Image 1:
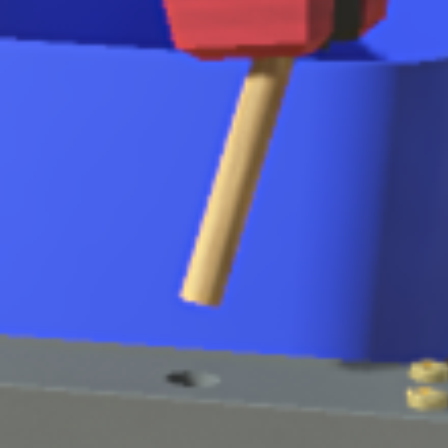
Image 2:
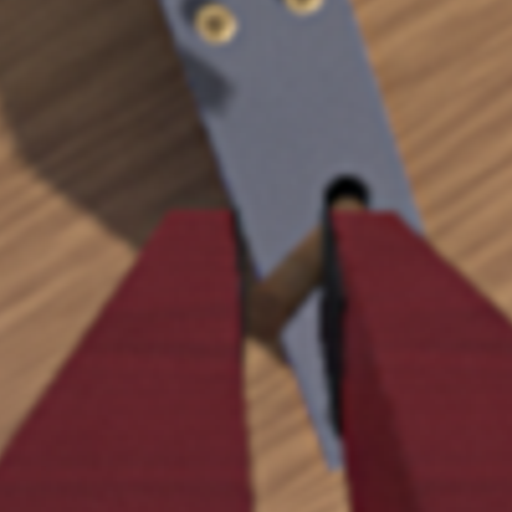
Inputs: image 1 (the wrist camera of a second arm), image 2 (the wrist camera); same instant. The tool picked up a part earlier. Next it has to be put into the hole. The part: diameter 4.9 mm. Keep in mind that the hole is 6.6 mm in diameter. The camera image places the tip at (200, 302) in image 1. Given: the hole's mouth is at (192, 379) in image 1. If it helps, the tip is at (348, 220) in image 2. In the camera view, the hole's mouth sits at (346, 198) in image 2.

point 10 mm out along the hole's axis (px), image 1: (198, 298)
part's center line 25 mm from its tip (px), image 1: (262, 96)
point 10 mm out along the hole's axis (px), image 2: (354, 221)
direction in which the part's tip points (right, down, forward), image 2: [0.25, -0.17, 0.95]
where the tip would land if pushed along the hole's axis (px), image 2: (341, 198)
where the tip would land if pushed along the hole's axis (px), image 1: (194, 377)
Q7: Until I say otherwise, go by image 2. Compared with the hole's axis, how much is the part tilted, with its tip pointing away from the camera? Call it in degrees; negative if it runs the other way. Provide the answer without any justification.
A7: 12
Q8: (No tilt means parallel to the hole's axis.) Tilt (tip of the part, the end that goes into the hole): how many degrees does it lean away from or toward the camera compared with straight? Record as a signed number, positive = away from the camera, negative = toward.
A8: 12°
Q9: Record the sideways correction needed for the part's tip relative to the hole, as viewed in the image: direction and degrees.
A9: Left, 12°
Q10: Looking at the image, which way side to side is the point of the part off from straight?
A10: Right
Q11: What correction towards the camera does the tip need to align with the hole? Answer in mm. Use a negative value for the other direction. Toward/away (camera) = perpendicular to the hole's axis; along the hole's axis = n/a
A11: 0
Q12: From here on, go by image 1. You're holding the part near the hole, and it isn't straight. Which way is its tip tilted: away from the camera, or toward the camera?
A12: toward
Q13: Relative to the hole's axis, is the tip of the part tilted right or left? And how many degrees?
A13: left, 13°
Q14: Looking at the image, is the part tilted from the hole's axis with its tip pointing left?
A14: yes
